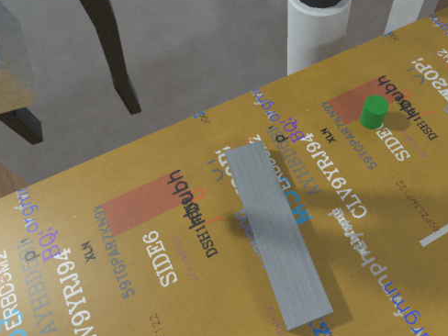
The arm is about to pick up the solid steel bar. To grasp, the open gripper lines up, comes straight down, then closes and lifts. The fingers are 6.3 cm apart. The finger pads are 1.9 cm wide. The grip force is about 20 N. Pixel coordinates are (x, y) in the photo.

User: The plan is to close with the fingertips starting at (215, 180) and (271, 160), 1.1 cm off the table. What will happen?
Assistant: It swings in the fingers, since they grip too far from its center of mass.
